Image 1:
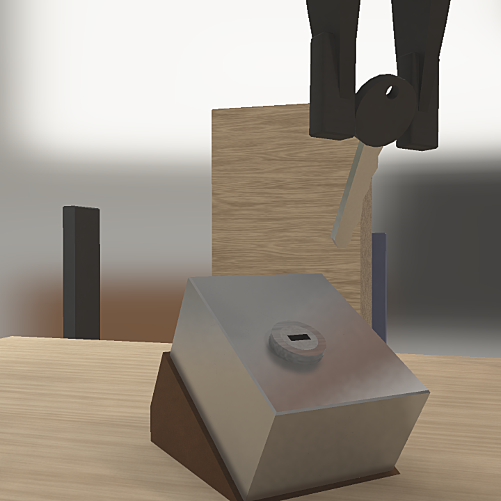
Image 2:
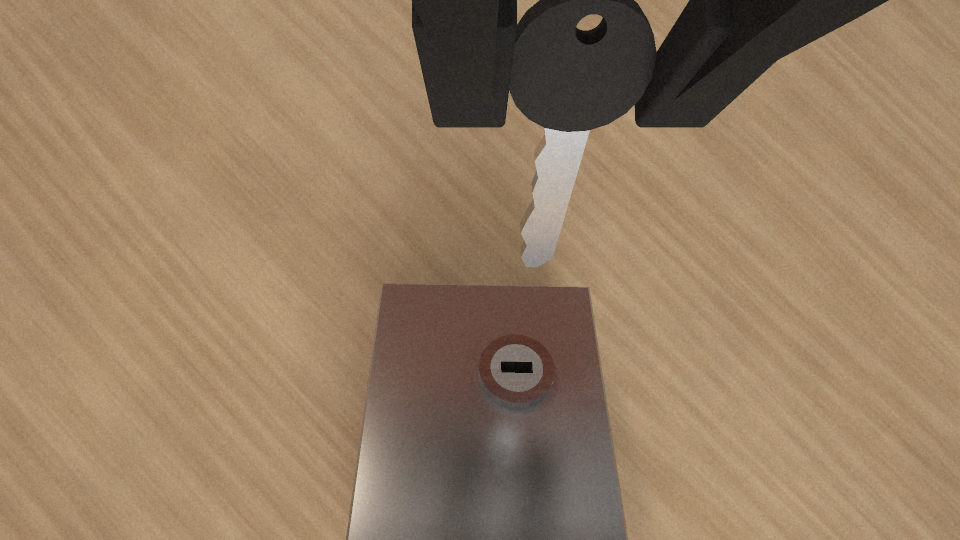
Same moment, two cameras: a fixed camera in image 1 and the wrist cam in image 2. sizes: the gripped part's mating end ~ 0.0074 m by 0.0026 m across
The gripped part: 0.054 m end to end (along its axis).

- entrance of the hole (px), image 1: [299, 337]
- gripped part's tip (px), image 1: [339, 246]
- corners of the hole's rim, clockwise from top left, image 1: [287, 335], [306, 333], [311, 339], [291, 341]
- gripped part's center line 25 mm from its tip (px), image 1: [363, 172]
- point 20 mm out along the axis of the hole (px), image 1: [316, 288]
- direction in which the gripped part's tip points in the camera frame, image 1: [-0.21, 0.85, 0.48]
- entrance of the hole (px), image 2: [516, 367]
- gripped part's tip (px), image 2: [531, 262]
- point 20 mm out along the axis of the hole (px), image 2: [524, 325]
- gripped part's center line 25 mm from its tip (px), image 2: [554, 167]
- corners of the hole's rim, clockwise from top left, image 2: [501, 361], [532, 362], [532, 373], [501, 372]
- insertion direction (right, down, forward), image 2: [-0.03, 0.61, 0.79]
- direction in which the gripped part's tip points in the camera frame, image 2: [-0.08, 0.61, 0.79]
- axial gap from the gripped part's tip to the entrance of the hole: 38.2 mm
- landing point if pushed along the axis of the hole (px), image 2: [515, 354]
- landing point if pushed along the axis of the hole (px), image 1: [304, 344]
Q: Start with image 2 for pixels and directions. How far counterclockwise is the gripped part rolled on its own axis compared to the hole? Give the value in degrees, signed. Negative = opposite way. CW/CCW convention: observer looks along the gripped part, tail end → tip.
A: 0
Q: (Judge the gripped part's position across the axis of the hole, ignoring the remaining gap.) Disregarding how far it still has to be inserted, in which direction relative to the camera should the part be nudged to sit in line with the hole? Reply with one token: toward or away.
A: toward
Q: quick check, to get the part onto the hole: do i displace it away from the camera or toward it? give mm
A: toward the camera, 3.7 mm
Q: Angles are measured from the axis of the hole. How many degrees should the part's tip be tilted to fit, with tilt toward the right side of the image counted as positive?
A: 3°
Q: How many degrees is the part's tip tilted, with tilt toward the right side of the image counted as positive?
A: -3°
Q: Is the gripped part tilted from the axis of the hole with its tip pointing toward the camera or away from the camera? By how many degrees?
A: toward, 1°
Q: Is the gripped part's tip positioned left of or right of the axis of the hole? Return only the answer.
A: left
